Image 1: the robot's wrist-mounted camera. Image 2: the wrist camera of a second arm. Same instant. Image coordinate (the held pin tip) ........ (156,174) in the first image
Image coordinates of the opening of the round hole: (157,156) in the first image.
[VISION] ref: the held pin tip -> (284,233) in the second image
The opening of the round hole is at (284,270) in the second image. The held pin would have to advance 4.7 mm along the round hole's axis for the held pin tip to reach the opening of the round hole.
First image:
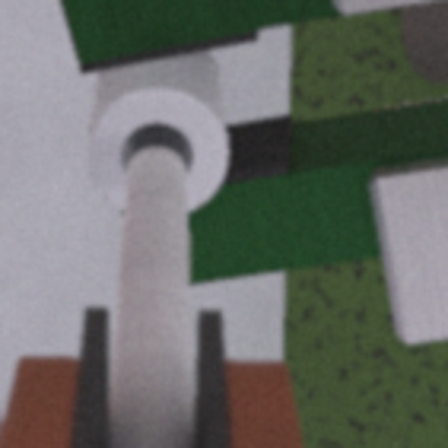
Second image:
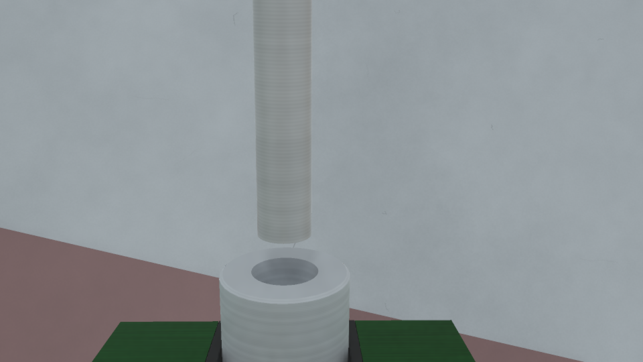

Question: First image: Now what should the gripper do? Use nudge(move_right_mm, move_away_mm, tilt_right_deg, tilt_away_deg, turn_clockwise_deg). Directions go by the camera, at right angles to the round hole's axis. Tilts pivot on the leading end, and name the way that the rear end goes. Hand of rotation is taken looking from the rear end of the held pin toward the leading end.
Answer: nudge(0.0, 0.0, 0, 0, 0)
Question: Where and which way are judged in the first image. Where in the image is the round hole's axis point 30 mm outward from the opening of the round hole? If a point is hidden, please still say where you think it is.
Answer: (153,296)
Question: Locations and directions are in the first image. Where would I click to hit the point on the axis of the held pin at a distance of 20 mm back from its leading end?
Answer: (154,266)
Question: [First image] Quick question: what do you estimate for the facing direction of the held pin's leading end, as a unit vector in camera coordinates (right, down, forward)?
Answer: [-0.03, -0.53, 0.85]
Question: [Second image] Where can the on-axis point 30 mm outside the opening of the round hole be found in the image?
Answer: (282,7)
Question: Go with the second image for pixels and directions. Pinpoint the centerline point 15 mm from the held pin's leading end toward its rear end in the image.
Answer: (283,105)
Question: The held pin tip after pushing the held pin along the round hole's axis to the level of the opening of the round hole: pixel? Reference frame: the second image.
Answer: (284,270)
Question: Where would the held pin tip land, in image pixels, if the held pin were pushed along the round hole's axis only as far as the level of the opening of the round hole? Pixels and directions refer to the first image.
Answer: (157,156)
